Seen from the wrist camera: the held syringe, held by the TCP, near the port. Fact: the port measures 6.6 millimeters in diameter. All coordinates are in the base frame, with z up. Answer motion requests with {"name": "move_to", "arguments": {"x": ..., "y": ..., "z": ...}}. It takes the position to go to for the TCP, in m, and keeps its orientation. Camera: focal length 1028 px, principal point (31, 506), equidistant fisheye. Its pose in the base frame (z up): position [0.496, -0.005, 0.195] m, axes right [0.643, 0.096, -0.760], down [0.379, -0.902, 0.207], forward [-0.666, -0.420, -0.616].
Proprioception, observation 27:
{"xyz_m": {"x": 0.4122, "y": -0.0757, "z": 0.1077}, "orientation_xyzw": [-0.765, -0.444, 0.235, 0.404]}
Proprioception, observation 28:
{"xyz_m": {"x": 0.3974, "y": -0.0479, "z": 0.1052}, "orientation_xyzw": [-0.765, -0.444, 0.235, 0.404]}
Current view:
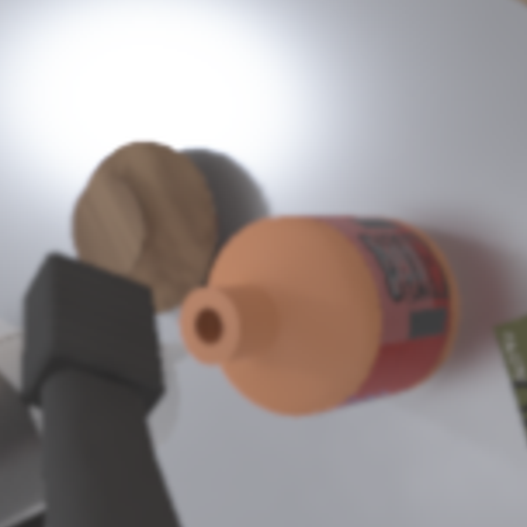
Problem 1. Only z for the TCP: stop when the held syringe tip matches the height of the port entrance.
{"name": "move_to", "arguments": {"x": 0.3974, "y": -0.0479, "z": 0.0839}}
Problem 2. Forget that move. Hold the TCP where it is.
{"name": "move_to", "arguments": {"x": 0.3974, "y": -0.0479, "z": 0.1052}}
